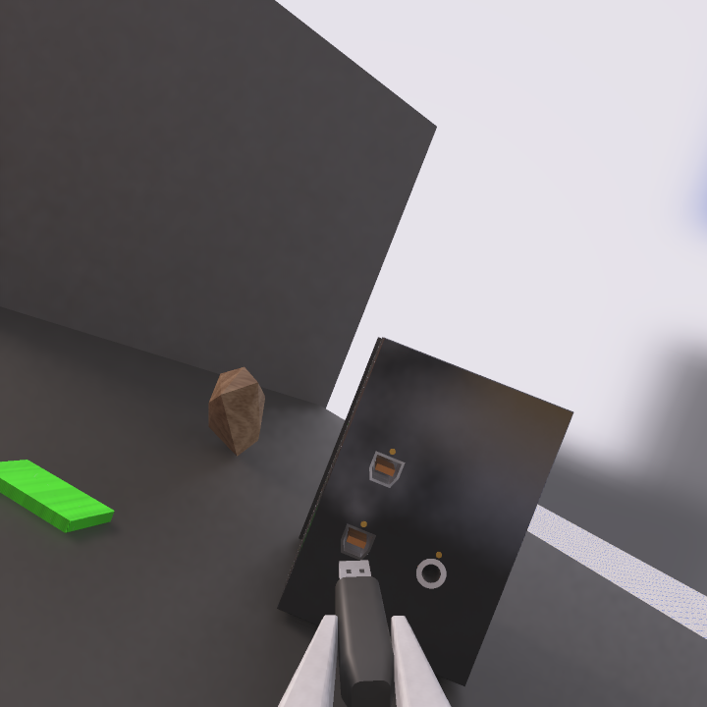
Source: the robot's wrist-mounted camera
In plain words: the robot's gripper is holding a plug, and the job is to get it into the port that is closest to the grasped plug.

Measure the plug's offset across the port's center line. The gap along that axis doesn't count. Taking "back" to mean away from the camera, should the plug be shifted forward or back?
back
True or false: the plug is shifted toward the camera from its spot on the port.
True
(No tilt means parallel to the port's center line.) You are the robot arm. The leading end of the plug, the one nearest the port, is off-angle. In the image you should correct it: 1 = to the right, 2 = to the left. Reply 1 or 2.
1
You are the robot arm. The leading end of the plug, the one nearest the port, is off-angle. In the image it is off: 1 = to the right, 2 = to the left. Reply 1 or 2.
2
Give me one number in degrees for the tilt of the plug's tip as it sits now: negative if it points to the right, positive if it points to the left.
+7°
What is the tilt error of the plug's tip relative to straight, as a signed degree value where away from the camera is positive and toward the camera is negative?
-9°
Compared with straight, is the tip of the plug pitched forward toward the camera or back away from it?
The tip is pitched forward toward the camera.
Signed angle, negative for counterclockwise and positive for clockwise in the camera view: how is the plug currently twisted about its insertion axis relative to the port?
-22°
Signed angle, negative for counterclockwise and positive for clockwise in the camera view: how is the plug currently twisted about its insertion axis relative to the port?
-22°
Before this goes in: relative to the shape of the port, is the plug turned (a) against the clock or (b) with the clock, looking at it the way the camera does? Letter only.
a
